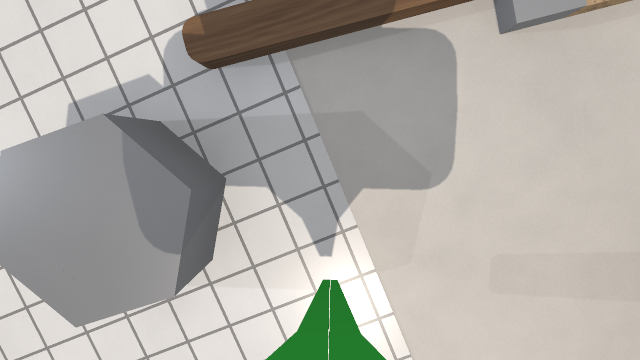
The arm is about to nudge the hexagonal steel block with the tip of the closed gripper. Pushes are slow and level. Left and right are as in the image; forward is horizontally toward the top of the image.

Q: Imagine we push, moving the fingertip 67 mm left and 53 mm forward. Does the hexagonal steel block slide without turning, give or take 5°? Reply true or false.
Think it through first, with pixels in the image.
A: The push goes from (329, 301) to (143, 157).
In the image, it goes mostly left.
The center of mass is at (122, 213). Projected to the push's height, it's at (104, 219).
The push's line passes above the center of mass.
Pushing left, above the center of mass, turns it counterclockwise.
Answer: false
